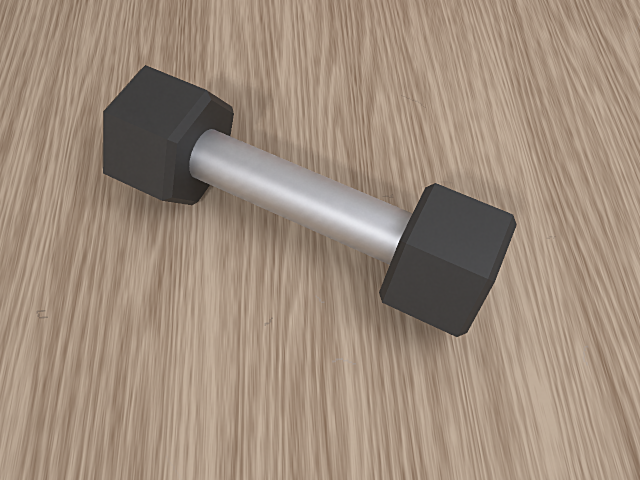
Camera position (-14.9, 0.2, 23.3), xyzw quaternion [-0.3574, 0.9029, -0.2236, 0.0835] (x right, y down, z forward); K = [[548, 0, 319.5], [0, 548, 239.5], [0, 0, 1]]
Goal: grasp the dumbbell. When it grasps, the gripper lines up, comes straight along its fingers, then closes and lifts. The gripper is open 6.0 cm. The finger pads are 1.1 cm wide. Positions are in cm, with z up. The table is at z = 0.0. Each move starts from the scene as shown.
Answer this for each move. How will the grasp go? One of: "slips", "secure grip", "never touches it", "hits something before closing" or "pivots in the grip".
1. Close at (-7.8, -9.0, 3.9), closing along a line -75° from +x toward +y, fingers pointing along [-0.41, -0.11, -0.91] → slips
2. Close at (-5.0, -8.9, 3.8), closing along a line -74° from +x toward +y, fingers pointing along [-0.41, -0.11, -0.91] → slips
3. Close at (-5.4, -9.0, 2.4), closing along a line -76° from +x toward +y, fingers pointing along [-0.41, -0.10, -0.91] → secure grip
